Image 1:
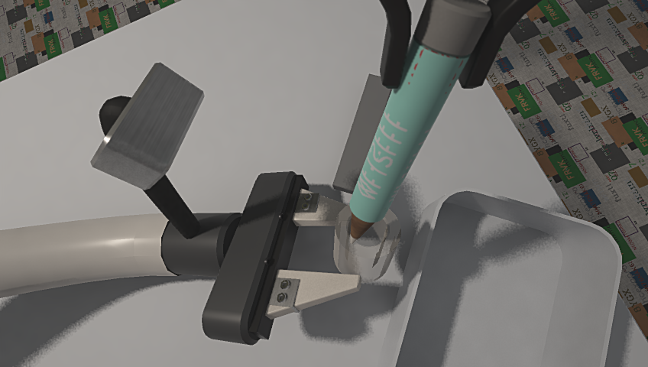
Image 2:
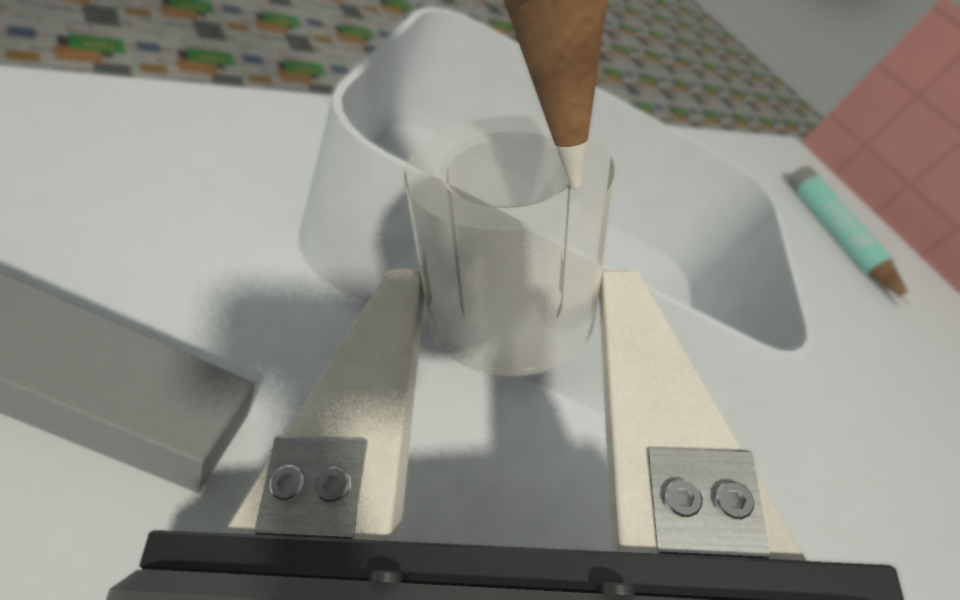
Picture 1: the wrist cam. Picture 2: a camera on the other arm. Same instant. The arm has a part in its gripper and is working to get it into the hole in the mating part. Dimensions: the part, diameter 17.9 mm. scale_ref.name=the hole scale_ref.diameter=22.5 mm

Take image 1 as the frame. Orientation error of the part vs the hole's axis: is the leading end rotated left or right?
left

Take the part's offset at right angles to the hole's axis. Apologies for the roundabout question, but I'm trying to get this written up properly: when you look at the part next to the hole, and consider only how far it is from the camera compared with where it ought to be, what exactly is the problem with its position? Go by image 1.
It's too close to the camera

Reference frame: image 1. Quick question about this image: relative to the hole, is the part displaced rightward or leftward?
It's displaced leftward.

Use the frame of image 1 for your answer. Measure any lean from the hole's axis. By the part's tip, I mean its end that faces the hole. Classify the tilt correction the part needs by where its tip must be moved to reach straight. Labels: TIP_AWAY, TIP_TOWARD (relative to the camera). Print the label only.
TIP_AWAY

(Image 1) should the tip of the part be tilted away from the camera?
yes

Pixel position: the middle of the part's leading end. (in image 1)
(351, 242)

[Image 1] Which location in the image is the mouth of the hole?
(367, 227)

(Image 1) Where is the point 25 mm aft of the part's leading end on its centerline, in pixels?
(364, 214)

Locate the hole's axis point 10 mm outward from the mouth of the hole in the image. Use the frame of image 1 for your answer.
(370, 218)

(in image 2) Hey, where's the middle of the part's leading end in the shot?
(575, 185)

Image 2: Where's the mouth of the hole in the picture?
(508, 165)

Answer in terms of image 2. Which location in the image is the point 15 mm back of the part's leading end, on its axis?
(566, 93)

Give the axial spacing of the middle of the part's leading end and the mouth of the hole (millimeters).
1.0

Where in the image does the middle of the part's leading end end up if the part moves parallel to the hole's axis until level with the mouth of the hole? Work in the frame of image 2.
(575, 189)

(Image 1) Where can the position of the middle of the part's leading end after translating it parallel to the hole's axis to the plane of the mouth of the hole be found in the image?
(351, 243)

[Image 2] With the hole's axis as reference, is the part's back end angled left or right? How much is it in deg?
8° left

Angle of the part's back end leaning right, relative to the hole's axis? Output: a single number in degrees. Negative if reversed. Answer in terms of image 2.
-8
